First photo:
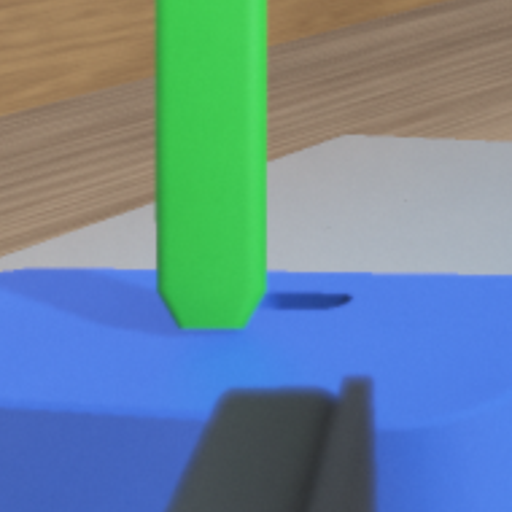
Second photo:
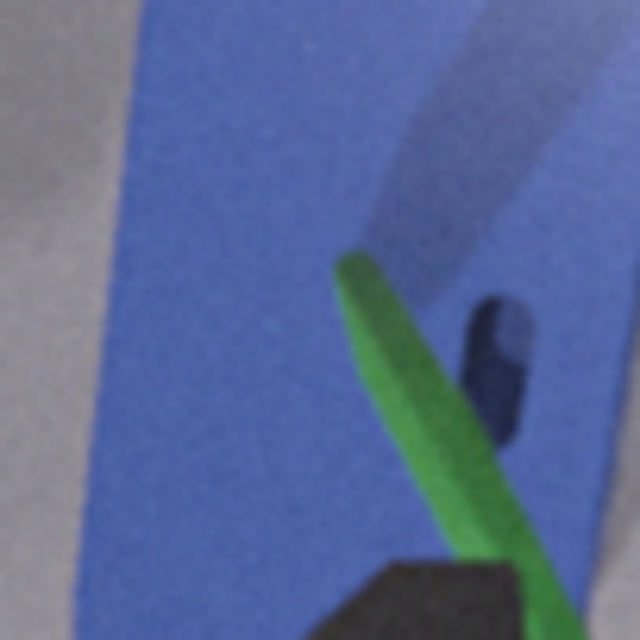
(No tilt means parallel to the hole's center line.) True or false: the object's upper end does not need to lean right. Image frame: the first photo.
true

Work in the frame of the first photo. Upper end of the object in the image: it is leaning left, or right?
right

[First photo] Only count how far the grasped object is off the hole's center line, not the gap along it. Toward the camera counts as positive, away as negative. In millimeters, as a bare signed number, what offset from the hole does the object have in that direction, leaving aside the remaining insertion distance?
6.7

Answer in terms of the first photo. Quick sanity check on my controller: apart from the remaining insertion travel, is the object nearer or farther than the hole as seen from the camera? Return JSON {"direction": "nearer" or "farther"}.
{"direction": "nearer"}

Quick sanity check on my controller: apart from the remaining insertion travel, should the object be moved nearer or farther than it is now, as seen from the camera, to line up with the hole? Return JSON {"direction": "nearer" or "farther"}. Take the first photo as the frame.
{"direction": "farther"}

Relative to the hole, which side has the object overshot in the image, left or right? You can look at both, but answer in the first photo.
Left

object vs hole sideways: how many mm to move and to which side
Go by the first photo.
9.3 mm, right

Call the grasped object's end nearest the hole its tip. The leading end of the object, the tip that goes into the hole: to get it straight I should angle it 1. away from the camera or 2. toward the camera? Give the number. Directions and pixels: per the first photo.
1
